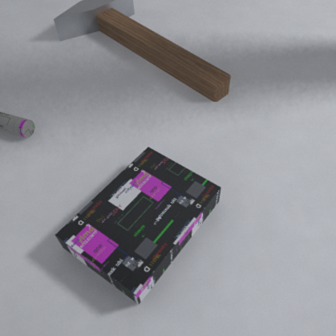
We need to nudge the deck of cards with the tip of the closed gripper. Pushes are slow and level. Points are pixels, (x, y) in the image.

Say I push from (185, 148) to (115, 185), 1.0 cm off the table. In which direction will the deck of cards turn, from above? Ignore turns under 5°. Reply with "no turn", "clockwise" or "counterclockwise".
counterclockwise
